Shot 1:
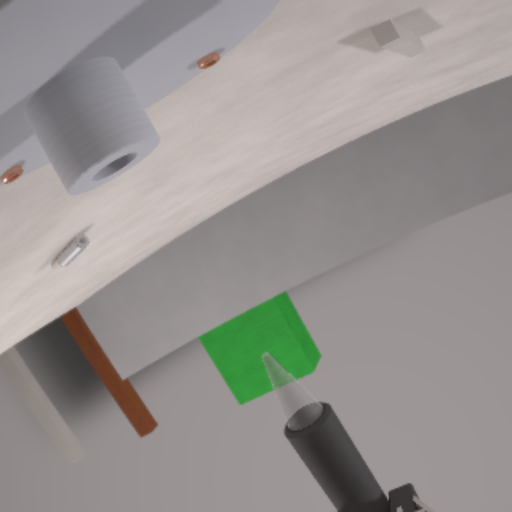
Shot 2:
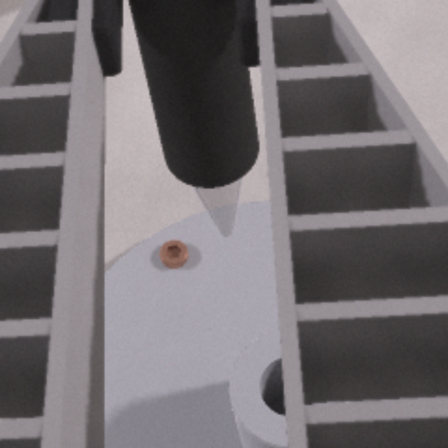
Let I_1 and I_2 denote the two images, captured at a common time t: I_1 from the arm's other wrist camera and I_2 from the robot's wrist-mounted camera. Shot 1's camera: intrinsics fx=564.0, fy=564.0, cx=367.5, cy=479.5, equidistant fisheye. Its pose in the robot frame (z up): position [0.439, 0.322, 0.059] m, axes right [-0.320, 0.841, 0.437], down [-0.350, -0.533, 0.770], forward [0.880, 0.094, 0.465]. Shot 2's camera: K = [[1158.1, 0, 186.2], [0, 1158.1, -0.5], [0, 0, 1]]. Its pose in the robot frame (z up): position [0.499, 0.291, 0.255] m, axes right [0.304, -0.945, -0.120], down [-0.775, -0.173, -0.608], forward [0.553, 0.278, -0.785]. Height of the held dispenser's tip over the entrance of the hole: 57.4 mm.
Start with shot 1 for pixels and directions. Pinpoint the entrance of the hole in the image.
(114, 166)
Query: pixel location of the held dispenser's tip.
(265, 354)
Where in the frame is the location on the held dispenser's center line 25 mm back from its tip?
(314, 430)
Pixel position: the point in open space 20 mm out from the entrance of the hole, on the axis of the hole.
(156, 238)
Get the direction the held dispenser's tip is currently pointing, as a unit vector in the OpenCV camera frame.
[-0.43, -0.69, -0.58]
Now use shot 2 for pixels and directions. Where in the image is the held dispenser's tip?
(226, 231)
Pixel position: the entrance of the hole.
(289, 386)
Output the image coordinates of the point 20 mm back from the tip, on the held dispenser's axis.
(212, 154)
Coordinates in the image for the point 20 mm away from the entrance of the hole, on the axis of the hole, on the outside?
(283, 348)
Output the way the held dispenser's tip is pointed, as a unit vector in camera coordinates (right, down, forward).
[0.13, 0.71, 0.70]
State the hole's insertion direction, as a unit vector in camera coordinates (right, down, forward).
[0.12, 0.61, 0.79]
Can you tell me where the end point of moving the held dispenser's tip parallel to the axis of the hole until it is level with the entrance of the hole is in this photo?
(253, 361)
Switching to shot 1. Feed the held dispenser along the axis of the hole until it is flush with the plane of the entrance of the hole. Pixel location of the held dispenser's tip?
(147, 150)
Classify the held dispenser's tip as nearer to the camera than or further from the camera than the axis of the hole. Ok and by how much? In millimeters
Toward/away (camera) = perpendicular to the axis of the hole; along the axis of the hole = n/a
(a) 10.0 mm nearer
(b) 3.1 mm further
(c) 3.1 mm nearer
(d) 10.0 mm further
b
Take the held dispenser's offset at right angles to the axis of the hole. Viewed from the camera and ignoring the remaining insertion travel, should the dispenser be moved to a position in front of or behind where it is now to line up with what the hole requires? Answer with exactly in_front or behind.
in_front
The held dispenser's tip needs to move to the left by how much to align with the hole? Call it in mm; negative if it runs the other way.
8.1
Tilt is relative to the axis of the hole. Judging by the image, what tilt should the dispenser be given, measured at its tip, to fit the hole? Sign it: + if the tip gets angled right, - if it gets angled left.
3°
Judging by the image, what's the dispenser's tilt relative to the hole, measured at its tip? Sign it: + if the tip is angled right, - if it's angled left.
-3°
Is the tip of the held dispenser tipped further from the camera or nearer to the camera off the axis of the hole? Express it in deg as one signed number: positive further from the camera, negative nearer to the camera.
-7
